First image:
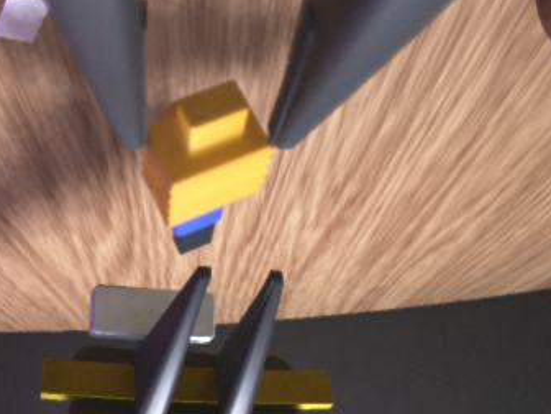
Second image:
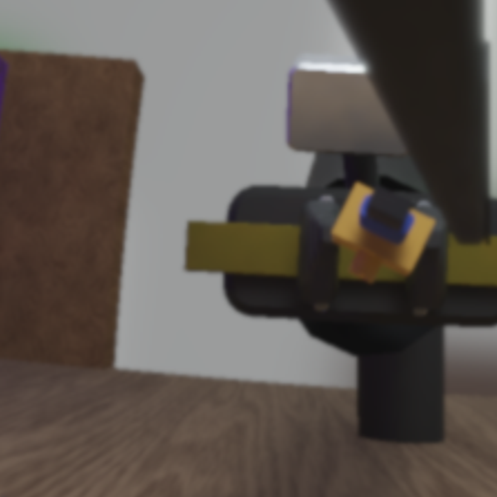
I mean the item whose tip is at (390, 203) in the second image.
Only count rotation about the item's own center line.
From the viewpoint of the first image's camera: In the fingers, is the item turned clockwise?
no
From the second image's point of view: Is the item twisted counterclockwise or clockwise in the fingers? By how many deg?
23 deg clockwise
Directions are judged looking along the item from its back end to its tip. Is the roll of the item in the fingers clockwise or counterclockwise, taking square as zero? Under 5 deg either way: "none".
counterclockwise
